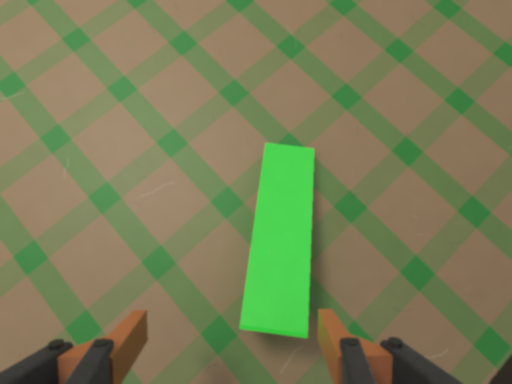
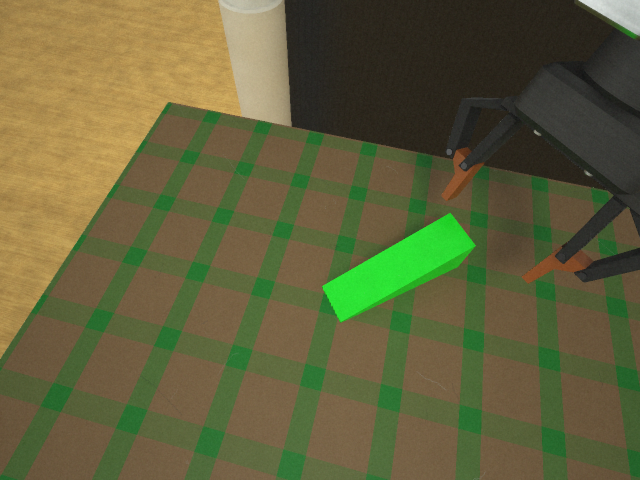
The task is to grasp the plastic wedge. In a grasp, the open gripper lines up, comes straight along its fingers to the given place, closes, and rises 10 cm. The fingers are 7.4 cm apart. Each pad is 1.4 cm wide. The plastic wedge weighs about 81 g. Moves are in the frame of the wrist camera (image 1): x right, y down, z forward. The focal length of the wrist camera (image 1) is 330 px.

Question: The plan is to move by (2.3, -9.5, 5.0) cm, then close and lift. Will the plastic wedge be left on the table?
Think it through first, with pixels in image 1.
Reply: Open fingertips: (215, 128) and (341, 128)
Their height above the table: 4.2 cm
Way in: clear.
Between the pads: nothing. They close 3.9 cm short of it.
Answer: Yes
